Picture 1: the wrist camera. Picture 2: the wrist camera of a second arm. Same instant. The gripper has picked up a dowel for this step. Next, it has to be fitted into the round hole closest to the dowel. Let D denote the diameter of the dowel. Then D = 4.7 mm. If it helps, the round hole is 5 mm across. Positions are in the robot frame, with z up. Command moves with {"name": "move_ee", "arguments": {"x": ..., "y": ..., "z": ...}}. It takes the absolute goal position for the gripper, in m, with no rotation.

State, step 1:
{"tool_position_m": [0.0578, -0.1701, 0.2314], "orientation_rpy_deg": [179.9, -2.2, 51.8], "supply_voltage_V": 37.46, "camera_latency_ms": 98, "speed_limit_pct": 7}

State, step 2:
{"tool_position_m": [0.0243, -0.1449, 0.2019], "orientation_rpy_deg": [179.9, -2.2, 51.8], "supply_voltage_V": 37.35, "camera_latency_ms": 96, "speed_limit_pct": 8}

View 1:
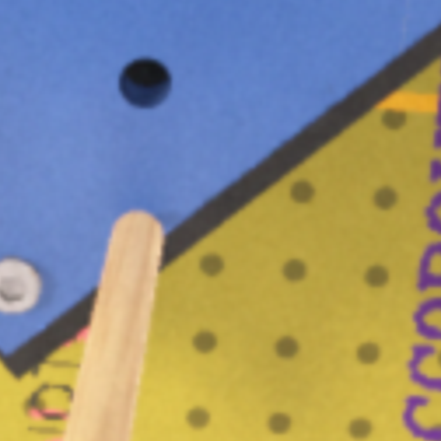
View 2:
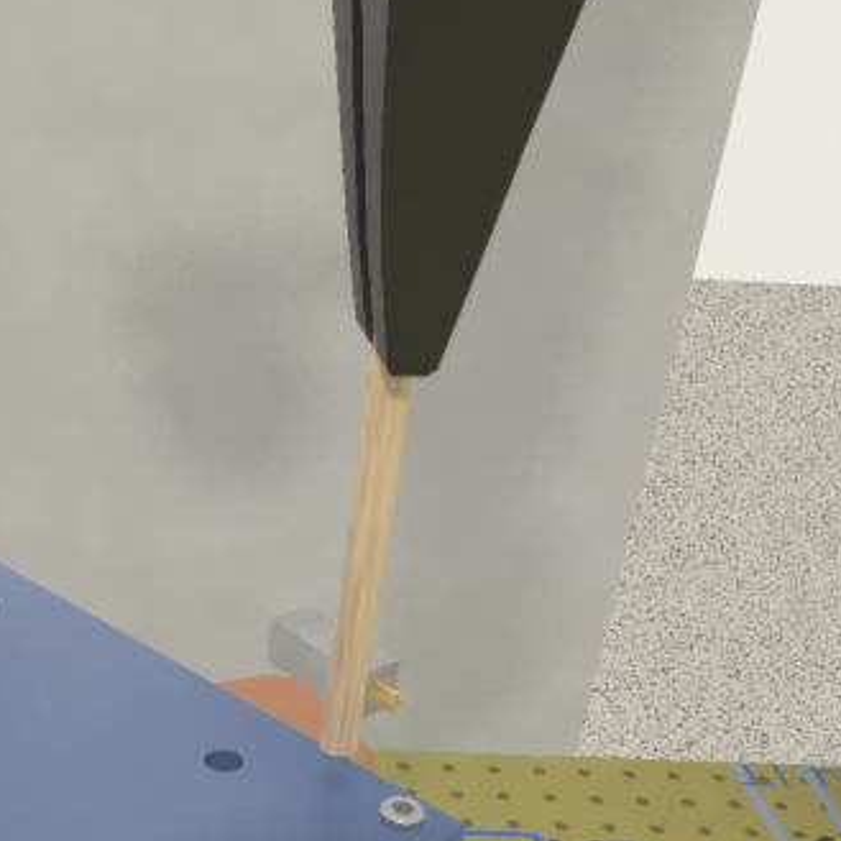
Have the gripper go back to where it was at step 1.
{"name": "move_ee", "arguments": {"x": 0.0578, "y": -0.1701, "z": 0.2314}}
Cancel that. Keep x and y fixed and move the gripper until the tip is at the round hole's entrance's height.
{"name": "move_ee", "arguments": {"x": 0.0243, "y": -0.1449, "z": 0.1993}}
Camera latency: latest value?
96 ms
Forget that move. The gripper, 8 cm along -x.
{"name": "move_ee", "arguments": {"x": -0.0557, "y": -0.1449, "z": 0.2019}}
